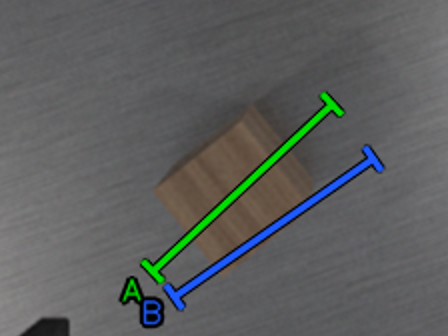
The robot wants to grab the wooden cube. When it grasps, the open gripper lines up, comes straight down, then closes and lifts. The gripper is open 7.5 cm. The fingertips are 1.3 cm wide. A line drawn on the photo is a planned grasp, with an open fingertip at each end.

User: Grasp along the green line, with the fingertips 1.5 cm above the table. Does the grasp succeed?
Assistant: Yes.
